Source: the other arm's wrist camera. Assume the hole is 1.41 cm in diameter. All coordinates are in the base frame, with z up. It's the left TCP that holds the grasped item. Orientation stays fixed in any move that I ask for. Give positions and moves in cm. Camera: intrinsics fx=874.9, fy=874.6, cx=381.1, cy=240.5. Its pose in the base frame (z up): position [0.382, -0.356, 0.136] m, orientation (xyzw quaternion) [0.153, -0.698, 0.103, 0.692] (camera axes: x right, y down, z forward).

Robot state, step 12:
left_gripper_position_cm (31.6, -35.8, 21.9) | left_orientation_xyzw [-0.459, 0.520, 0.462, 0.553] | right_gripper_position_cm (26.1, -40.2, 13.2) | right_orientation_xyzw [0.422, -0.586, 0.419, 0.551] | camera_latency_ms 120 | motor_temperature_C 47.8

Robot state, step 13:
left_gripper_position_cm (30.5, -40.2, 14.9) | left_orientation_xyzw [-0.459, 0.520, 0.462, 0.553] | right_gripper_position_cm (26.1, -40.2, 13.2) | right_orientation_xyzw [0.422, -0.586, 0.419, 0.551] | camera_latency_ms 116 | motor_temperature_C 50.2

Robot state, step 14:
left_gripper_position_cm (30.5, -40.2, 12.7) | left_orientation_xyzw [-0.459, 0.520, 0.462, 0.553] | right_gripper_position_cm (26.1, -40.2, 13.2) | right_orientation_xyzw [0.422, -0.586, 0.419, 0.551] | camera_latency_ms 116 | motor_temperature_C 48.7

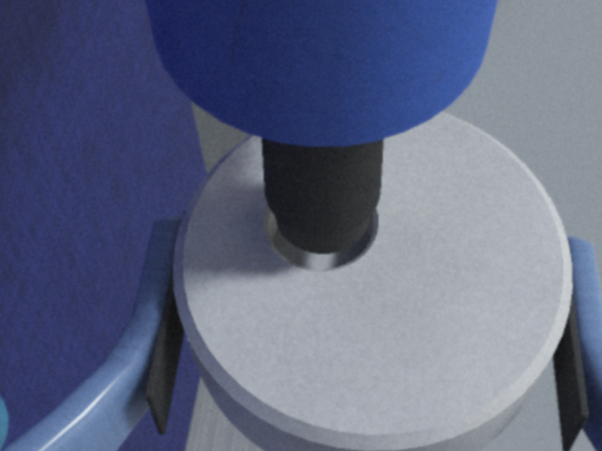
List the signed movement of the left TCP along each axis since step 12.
(-1.1, -4.4, -9.2)
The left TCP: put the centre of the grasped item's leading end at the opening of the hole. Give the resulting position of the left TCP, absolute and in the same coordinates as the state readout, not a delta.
(30.3, -40.2, 12.7)
